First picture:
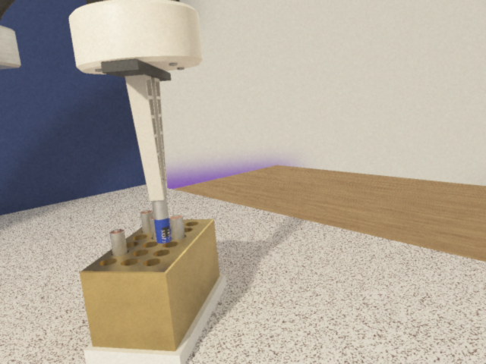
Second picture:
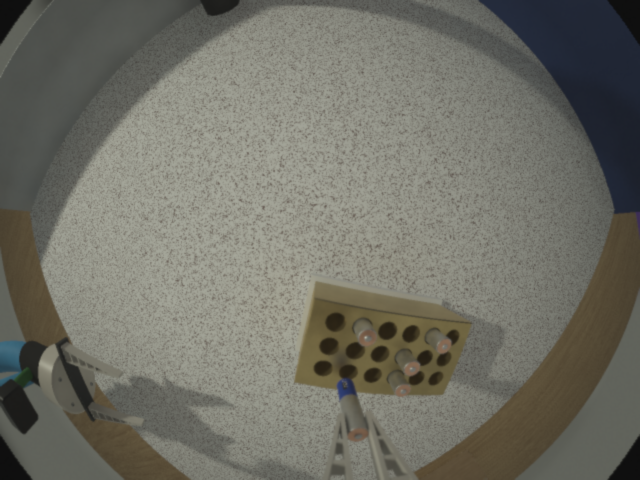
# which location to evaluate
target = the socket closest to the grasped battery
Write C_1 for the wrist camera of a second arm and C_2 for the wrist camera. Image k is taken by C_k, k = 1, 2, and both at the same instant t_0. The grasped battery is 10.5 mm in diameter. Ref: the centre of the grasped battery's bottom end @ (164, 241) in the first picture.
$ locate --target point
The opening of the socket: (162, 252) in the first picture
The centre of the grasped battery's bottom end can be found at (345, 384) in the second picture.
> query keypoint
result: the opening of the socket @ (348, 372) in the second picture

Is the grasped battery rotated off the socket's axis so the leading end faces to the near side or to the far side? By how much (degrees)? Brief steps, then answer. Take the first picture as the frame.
If it were straight, the grasped battery would be seen about 71° from end-on
It's seen about 74° from end-on
Its back end leans 74 - 71 = 3° to the far side, so its leading end points to the near side
Answer: near side, 3 degrees
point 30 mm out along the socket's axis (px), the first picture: (156, 212)
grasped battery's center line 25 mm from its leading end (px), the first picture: (159, 206)
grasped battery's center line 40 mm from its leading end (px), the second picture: (356, 429)
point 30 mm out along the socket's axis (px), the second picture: (354, 400)
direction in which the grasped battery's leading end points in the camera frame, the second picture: [-0.04, 0.01, 1.00]
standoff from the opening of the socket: 9.5 mm
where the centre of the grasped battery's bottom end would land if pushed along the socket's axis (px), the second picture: (343, 376)
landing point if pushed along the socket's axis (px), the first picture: (165, 254)
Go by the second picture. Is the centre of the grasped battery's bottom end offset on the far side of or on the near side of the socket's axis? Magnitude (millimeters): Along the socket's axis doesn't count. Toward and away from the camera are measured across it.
far side, 2.7 mm
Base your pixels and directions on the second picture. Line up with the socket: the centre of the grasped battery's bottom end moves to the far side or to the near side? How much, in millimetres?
near side, 2.7 mm
